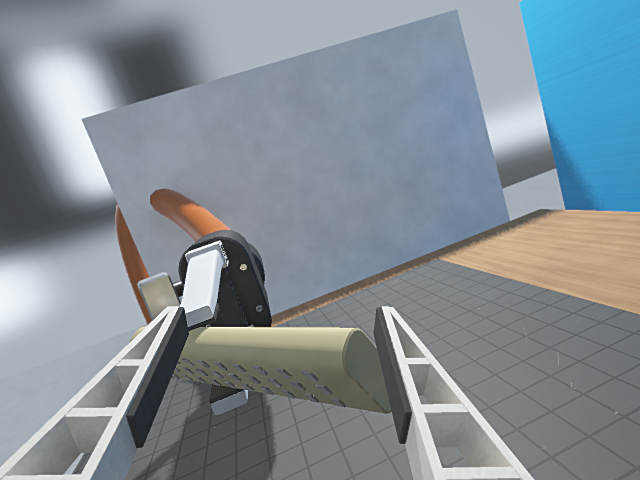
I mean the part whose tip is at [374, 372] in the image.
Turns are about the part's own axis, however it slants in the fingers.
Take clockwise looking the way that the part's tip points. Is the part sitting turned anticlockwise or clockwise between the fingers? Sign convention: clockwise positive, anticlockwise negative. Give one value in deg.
26
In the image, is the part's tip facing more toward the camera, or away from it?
toward
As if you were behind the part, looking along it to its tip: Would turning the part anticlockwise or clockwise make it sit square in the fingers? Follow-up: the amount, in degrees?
26° anticlockwise
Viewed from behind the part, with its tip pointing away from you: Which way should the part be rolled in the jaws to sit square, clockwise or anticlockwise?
anticlockwise
